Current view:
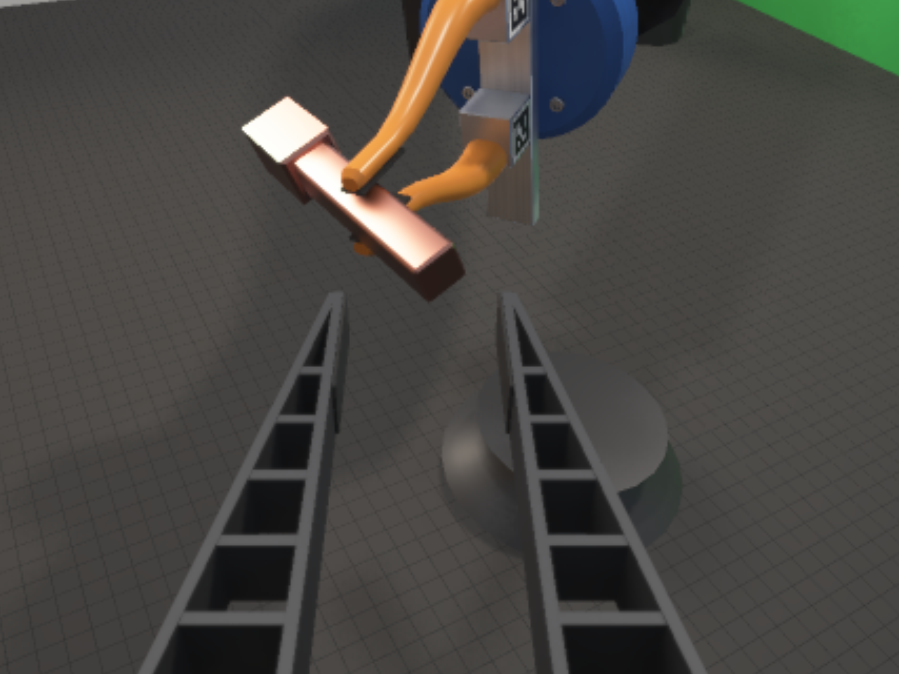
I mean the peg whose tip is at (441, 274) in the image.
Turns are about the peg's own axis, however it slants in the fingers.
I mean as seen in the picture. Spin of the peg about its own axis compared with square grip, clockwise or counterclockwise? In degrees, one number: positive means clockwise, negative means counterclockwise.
-15.3

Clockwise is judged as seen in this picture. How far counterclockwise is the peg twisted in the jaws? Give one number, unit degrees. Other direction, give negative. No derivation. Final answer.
15.3

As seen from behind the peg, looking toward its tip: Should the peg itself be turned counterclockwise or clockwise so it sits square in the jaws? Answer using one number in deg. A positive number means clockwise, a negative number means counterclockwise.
-15.3

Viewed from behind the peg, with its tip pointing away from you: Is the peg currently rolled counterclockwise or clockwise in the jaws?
clockwise
